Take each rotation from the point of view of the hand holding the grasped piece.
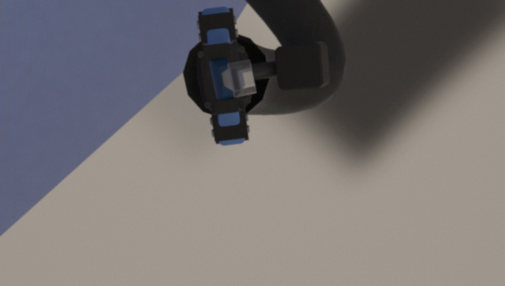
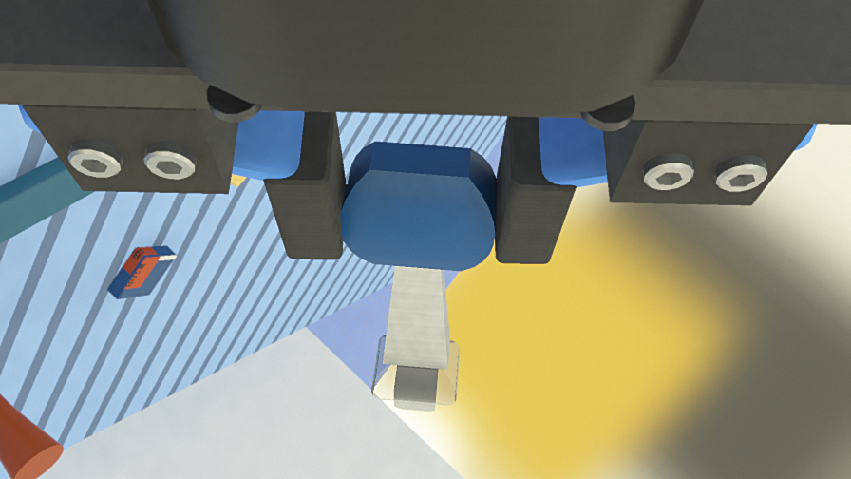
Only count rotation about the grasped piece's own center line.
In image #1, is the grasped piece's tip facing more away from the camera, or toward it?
toward
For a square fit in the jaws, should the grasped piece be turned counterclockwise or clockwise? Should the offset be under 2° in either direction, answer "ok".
counterclockwise
